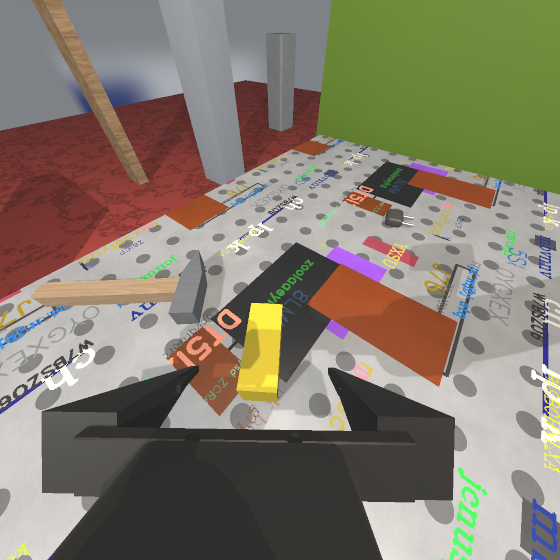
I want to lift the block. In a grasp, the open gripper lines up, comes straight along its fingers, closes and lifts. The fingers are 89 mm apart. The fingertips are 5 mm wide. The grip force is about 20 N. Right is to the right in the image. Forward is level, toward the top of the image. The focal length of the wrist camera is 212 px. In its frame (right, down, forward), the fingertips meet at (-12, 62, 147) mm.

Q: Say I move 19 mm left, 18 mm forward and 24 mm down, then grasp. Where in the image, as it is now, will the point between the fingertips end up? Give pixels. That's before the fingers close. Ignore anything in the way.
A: (242, 355)

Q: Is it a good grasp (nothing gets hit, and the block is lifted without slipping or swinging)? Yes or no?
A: Yes
